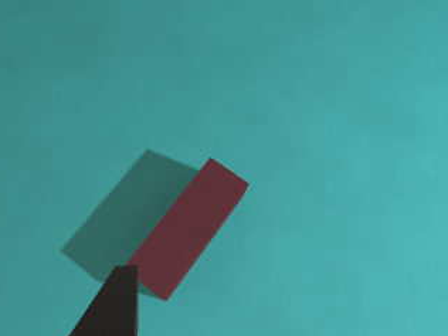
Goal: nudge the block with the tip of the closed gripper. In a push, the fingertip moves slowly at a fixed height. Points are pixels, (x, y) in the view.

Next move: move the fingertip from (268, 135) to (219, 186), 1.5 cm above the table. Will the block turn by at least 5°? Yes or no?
No
